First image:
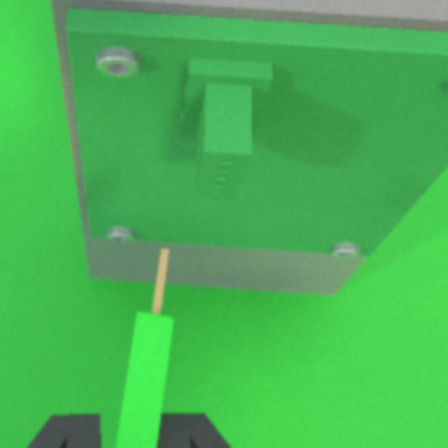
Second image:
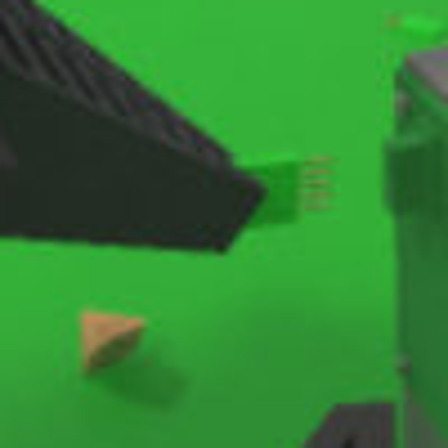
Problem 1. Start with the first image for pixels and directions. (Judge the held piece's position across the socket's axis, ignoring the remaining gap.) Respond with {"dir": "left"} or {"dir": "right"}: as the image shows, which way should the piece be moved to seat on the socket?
{"dir": "right"}
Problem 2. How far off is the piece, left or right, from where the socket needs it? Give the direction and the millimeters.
6.0 mm left
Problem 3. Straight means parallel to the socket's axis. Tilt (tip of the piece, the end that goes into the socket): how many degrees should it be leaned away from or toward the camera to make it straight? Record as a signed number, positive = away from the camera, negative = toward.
-5.5°
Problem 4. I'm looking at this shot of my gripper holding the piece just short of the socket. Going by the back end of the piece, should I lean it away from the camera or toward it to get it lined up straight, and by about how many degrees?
Away from the camera, 5.5°
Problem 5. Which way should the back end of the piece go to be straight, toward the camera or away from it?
Away from the camera, by 5.5°.
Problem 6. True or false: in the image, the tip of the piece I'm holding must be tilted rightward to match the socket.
False
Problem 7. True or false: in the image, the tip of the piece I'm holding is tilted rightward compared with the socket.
True
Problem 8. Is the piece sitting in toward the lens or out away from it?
out
